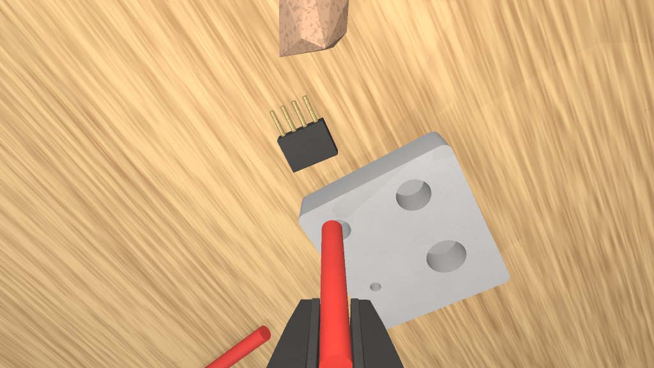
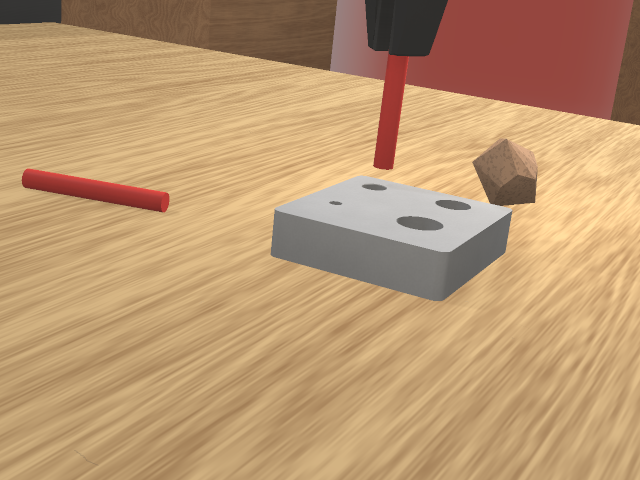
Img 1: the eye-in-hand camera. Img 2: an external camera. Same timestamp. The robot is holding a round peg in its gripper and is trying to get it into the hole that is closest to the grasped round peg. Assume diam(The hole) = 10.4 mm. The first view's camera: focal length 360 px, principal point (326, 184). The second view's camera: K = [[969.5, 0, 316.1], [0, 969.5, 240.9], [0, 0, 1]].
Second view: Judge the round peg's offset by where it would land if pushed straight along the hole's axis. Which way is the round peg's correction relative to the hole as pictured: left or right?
Left

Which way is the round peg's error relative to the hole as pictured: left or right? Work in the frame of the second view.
Right

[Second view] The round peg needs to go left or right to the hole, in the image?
Left

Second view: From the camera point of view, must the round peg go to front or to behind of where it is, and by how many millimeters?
To front, 6 mm

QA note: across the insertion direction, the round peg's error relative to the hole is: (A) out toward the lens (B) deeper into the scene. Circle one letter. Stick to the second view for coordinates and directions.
B
